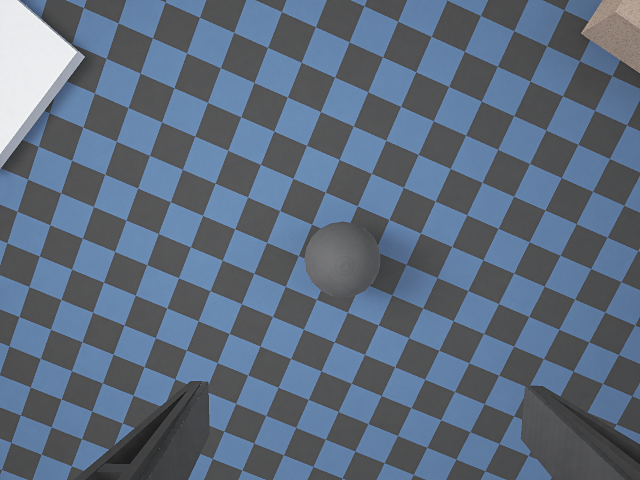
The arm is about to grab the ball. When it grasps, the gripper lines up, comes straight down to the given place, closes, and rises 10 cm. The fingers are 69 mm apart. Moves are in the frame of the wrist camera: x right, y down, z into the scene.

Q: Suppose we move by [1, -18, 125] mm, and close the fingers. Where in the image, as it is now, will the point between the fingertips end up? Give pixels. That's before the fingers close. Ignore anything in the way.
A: [340, 275]

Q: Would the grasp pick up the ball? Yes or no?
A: Yes

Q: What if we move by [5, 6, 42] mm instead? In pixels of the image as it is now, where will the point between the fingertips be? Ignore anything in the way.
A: [364, 369]

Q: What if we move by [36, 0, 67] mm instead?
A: [433, 333]

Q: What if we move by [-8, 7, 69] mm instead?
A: [325, 348]
